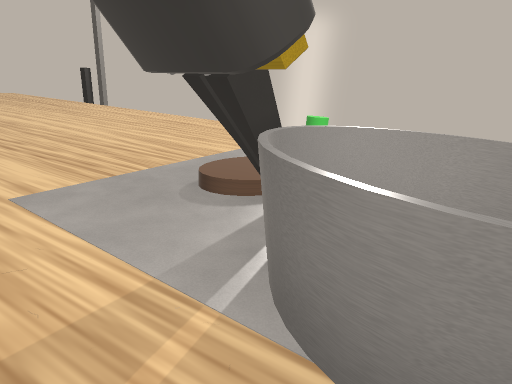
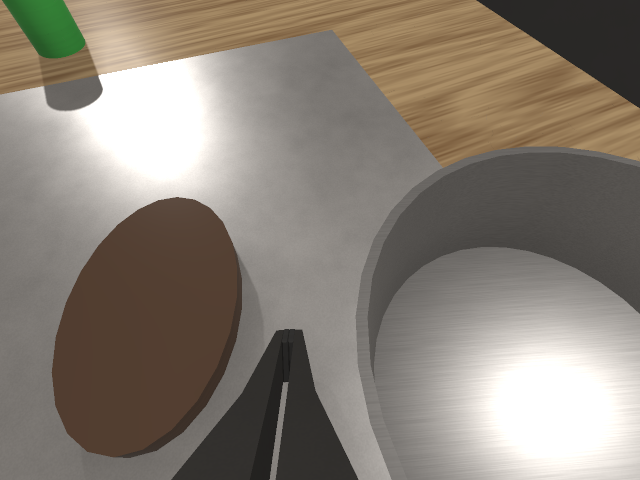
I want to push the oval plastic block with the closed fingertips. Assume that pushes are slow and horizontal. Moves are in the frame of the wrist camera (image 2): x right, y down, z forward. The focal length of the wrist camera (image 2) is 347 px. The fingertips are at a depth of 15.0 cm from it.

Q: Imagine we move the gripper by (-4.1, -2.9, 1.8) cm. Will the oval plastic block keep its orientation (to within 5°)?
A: No.

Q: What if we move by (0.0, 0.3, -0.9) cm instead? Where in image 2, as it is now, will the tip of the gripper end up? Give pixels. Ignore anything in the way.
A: (288, 362)
